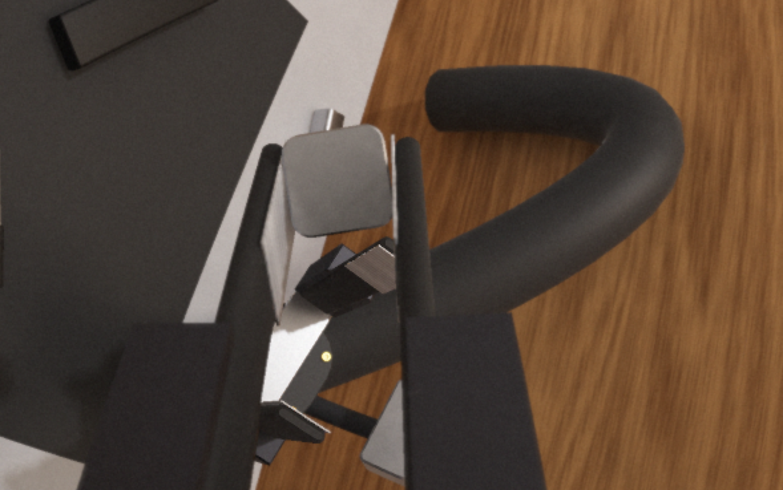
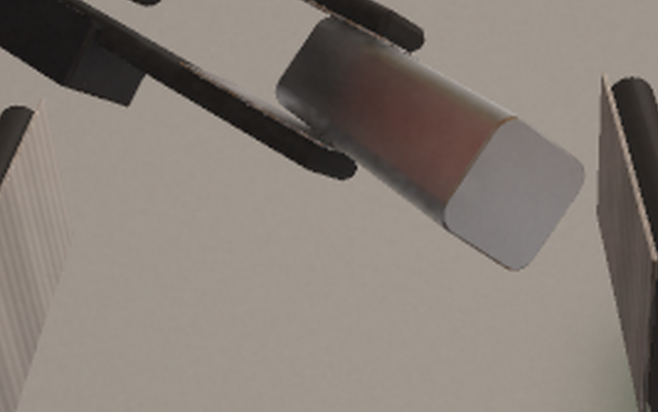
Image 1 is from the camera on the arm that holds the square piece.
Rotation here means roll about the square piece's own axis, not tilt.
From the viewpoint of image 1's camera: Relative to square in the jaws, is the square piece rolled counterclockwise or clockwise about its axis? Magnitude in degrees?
Counterclockwise, 6.7 degrees
